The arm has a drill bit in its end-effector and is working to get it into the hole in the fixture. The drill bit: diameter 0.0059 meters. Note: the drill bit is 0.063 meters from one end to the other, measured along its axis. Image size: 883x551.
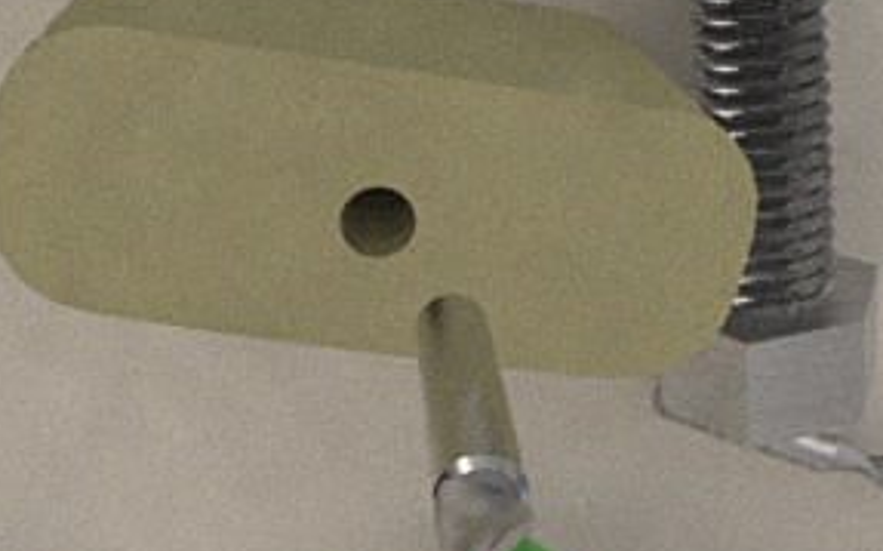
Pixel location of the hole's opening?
(378, 222)

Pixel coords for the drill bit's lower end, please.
(451, 325)

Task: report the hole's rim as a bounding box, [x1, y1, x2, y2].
[339, 186, 416, 257]

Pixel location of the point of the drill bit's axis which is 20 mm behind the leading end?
(471, 439)

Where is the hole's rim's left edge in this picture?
(340, 229)

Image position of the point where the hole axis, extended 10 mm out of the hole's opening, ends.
(384, 268)

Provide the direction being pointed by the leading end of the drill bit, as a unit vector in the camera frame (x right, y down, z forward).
[-0.02, -0.16, 0.99]

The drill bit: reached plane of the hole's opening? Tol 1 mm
No

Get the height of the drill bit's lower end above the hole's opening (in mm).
11.1 mm

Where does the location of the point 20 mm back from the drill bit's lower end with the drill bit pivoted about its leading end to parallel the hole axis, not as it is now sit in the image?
(482, 457)

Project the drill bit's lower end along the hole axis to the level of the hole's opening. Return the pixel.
(438, 270)

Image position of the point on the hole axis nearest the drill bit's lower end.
(385, 274)

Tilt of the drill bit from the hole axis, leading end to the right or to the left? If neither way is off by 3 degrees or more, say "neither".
neither

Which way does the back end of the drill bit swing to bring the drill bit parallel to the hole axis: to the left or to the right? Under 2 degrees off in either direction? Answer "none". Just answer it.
none

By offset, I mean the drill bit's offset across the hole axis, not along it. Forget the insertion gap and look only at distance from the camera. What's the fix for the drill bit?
Move it toward the camera.

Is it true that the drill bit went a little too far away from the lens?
Yes

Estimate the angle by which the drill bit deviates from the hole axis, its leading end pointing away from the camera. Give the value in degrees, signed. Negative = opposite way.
+4

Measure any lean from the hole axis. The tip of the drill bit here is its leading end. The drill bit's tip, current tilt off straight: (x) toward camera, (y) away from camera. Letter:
y
